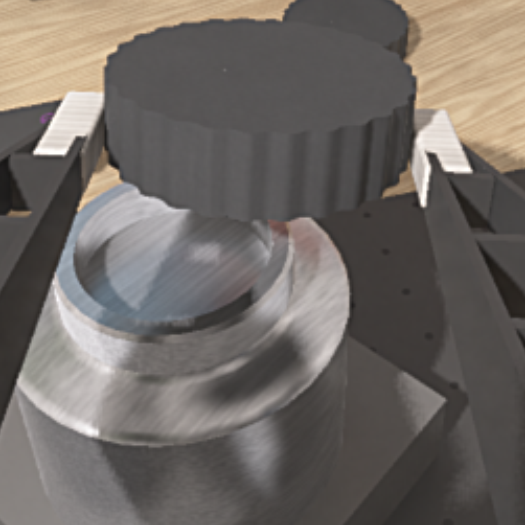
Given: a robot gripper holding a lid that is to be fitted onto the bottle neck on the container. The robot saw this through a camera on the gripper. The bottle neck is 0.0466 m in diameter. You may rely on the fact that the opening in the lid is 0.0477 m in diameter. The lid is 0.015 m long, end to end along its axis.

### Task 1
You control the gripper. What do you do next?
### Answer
Tilt the lid's top 5° to the left and 12° nearer to the camera, pivoting on its lower end. Move the lid 17.0 mm to the left and 3.6 mm further from the camera. Then push it straight on.
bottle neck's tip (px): (174, 244)
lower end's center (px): (259, 144)
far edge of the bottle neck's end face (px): (172, 170)
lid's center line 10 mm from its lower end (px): (262, 92)
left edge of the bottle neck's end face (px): (56, 255)
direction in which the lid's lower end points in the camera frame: [-0.08, 0.92, 0.39]
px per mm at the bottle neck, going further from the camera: 3.6
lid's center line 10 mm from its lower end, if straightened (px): (258, 98)
